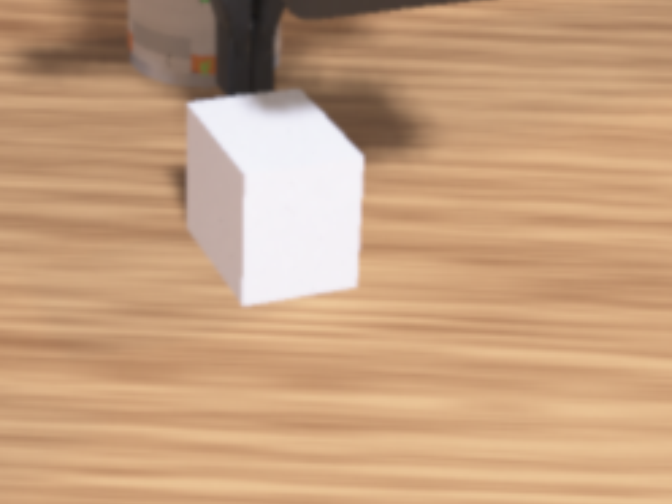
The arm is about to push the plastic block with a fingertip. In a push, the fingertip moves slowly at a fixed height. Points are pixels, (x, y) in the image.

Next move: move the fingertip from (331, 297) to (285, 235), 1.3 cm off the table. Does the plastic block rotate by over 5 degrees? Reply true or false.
false
